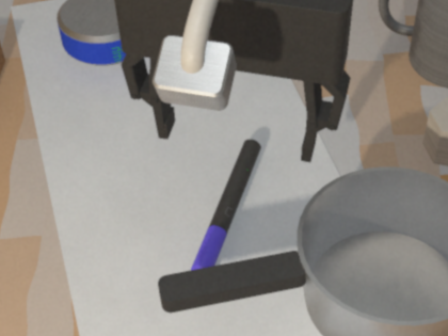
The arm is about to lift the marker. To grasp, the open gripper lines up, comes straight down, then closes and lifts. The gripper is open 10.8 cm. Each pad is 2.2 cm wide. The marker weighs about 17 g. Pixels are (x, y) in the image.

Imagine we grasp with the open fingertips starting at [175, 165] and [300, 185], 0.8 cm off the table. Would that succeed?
Yes
